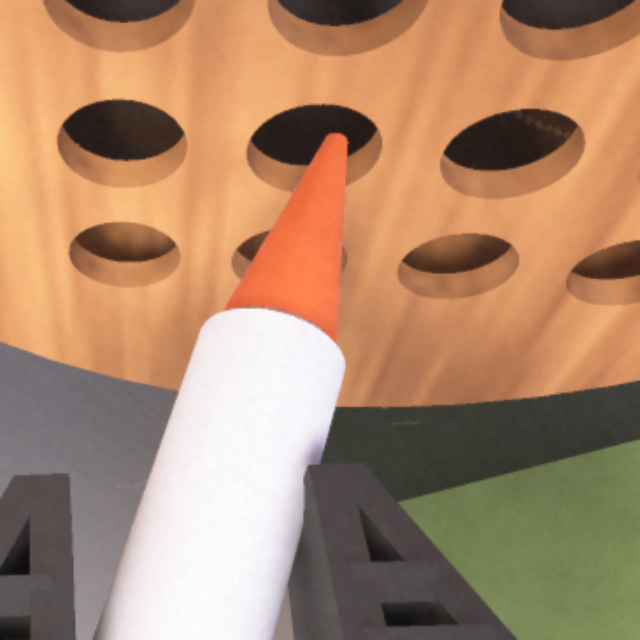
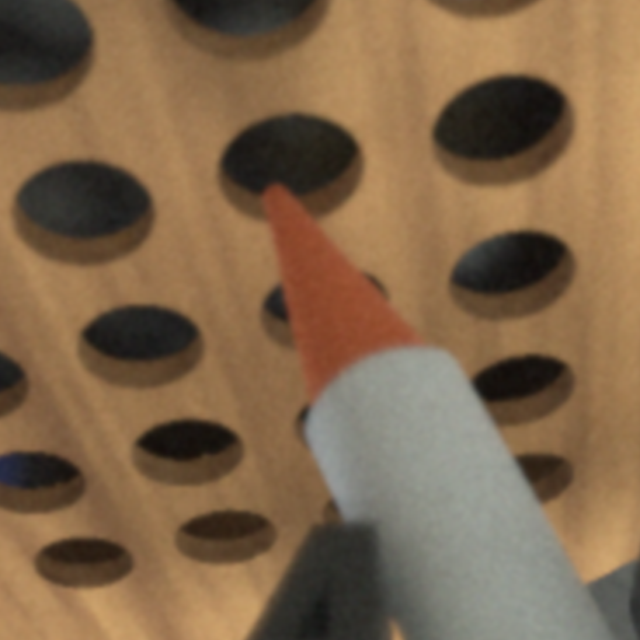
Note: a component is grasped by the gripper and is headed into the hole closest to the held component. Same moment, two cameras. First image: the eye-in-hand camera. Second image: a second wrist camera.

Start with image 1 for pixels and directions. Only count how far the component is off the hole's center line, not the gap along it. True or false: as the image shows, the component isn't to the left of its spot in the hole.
True
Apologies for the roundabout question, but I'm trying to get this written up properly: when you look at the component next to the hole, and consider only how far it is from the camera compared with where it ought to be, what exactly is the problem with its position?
It's too close to the camera
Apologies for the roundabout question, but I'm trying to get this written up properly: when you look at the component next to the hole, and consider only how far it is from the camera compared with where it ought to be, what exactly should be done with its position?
Move it farther from the camera
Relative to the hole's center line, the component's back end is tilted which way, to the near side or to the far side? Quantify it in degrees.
Near side, 5°
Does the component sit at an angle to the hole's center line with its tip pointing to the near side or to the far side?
Far side
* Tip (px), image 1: (336, 141)
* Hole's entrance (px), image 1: (313, 151)
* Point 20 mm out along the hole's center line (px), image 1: (317, 327)
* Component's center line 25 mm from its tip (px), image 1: (270, 354)
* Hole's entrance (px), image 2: (291, 171)
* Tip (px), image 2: (274, 194)
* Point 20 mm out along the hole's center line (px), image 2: (314, 347)
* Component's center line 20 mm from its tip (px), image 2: (360, 359)
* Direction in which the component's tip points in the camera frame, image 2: [-0.39, -0.76, 0.52]
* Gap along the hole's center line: 0.4 mm
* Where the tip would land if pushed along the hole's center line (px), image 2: (274, 191)
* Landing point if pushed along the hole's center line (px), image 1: (336, 137)
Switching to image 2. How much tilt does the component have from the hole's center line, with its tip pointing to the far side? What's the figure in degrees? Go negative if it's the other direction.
-1
